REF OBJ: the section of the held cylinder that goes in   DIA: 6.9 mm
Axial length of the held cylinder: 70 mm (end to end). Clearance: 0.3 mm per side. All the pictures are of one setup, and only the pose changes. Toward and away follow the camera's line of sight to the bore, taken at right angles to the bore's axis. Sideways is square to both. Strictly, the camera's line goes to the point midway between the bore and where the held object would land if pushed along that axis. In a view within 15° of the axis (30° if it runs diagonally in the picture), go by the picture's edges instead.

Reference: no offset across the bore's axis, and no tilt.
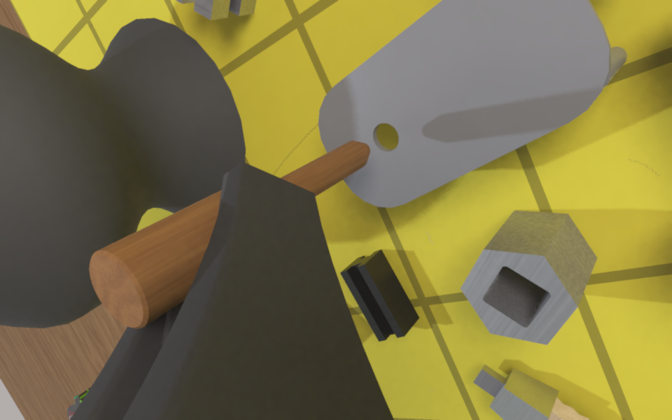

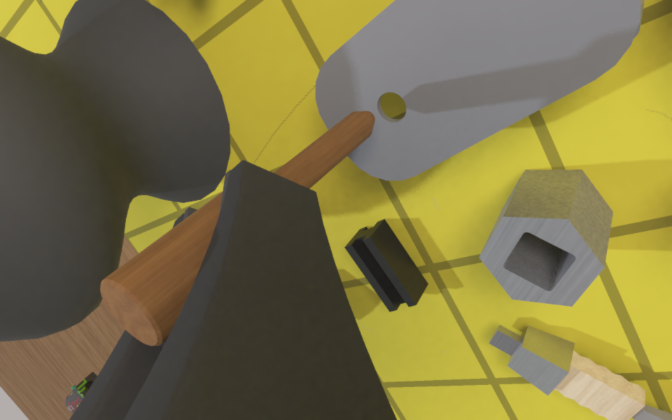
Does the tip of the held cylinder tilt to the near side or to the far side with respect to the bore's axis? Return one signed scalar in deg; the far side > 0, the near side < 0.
-7
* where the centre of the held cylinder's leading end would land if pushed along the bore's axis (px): [380, 107]

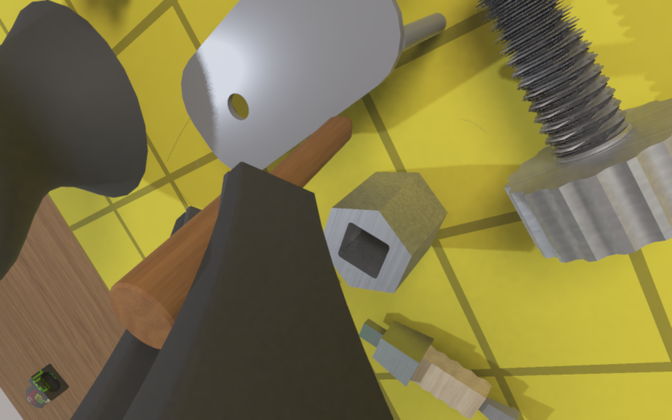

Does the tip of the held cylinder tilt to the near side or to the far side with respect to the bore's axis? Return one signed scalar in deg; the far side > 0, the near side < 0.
1
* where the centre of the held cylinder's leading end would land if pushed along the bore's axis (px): [346, 122]

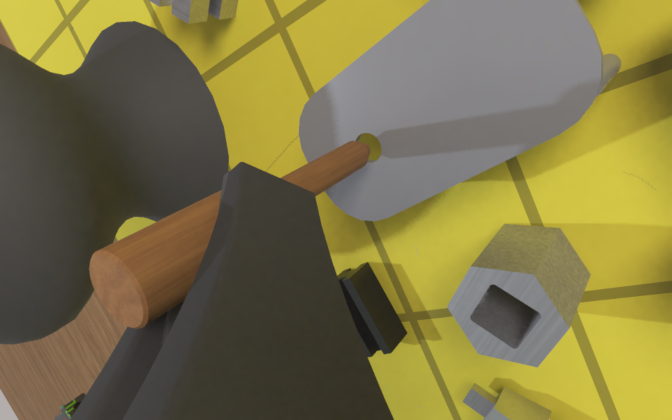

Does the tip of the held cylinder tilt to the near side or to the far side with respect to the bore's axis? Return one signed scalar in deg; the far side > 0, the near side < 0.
0
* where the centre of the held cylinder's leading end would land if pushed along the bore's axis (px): [367, 147]

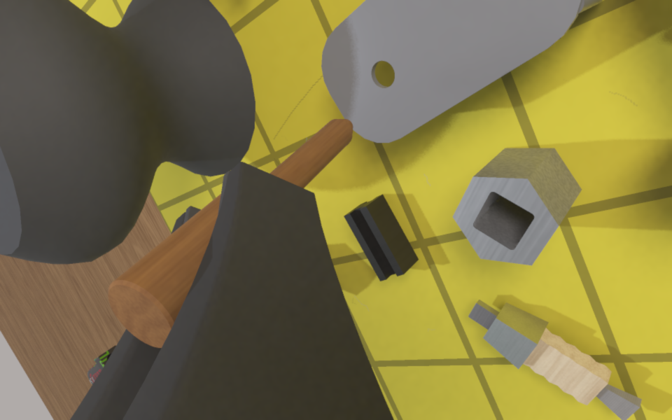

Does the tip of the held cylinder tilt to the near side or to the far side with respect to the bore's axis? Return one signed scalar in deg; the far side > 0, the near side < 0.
4
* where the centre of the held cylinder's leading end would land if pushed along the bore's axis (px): [399, 99]

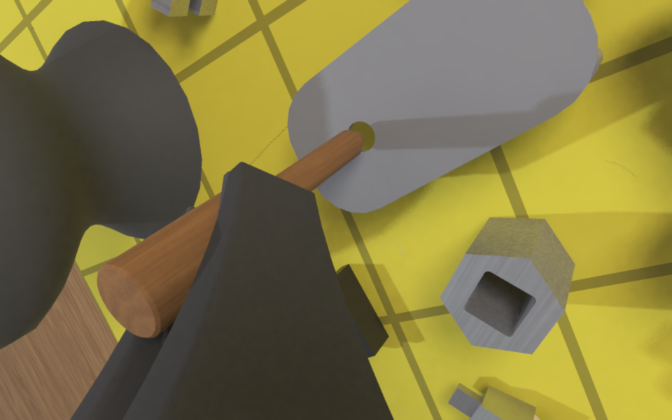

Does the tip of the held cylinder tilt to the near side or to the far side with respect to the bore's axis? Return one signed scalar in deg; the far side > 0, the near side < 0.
-7
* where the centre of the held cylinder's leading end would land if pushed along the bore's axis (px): [359, 137]
